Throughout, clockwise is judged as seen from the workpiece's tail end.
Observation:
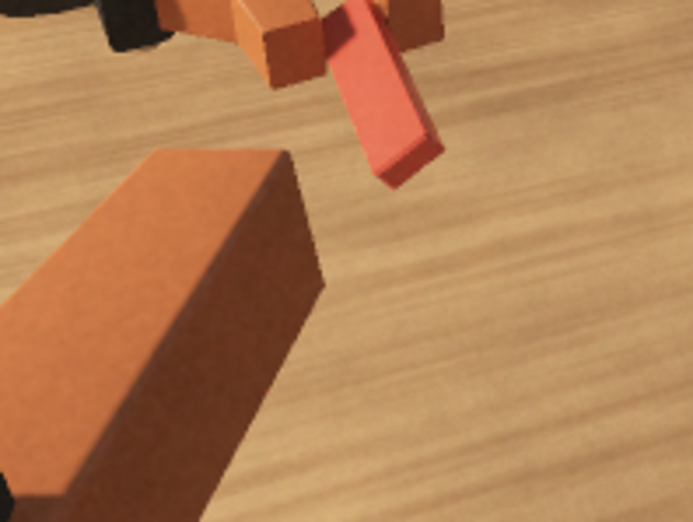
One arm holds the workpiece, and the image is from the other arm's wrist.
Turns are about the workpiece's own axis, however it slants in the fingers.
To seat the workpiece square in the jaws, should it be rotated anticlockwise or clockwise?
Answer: anticlockwise
